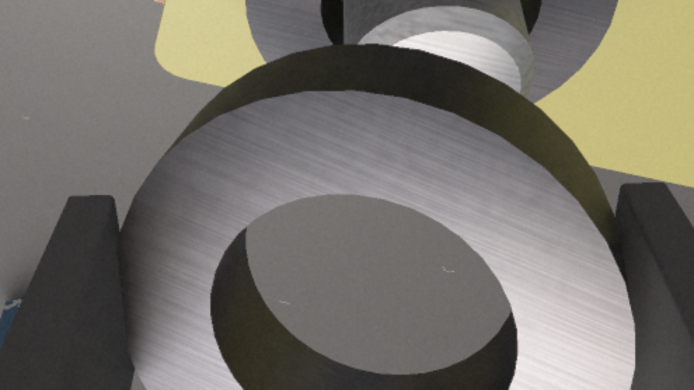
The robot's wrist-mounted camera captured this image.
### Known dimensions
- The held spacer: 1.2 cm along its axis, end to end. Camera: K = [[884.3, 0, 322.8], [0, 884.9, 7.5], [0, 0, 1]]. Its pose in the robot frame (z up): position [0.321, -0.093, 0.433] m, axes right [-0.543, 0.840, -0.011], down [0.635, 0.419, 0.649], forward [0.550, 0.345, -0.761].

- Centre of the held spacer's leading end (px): [378, 260]
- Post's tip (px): [440, 90]
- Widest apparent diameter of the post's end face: 160 px
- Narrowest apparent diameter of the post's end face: 111 px
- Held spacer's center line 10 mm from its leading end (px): [361, 321]
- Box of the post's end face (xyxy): [361, 31, 520, 142]
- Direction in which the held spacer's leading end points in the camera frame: [0.22, -0.32, 0.92]

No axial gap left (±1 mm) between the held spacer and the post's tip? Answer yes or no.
No
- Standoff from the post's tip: 20.3 mm
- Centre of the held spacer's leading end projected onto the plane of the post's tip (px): [372, 117]
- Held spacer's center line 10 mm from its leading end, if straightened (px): [381, 349]

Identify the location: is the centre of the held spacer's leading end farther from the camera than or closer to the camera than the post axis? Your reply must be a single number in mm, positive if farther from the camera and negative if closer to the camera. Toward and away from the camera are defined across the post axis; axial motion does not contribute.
3.9

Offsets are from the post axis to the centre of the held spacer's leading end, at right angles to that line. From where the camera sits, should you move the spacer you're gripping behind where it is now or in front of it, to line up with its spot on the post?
In front

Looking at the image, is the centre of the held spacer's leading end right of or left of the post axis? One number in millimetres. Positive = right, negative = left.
-8.5

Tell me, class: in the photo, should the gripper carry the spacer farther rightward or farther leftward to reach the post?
It should carry it farther rightward.

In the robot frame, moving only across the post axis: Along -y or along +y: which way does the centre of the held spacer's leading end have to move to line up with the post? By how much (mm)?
+y, 4.1 mm

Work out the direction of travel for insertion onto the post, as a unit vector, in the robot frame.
[0.00, 0.00, -1.00]

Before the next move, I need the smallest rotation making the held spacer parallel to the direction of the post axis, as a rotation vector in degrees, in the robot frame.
[-22, 11, 0]

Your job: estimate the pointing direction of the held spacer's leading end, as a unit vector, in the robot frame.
[0.19, 0.37, -0.91]

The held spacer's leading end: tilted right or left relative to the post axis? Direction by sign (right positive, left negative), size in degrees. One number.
9

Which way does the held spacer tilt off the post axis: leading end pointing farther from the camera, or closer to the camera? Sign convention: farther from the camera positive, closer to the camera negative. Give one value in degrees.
23
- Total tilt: 24°
